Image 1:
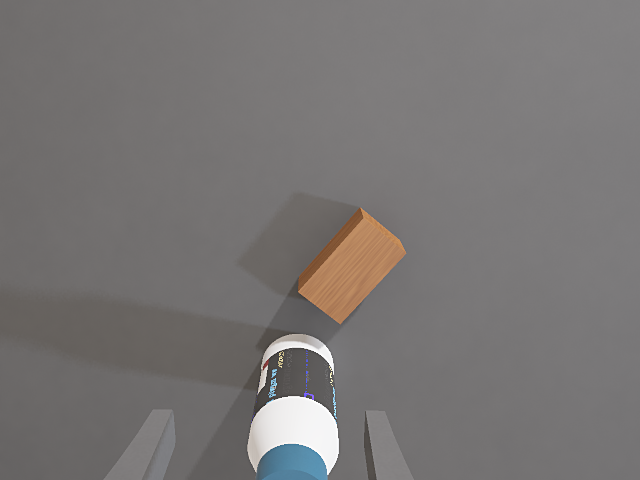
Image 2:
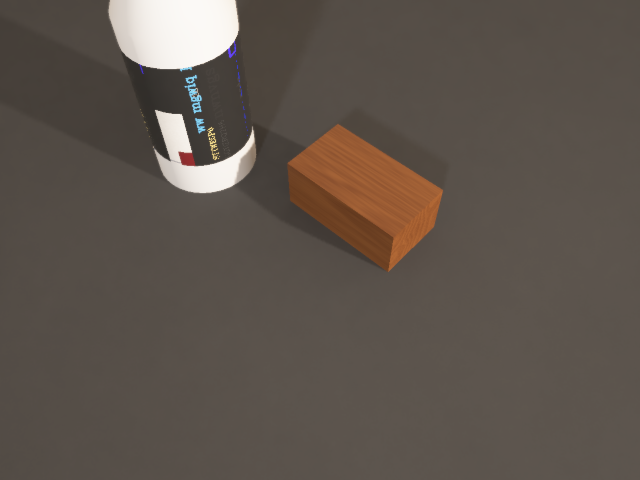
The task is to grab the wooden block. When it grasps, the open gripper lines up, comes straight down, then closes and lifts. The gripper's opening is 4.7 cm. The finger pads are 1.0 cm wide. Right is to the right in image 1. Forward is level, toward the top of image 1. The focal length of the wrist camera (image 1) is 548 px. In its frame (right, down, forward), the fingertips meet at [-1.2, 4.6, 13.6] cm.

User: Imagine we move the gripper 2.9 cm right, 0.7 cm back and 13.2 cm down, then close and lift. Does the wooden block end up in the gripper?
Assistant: Yes

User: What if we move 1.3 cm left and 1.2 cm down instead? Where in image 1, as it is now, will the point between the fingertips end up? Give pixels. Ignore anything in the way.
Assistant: [224, 398]
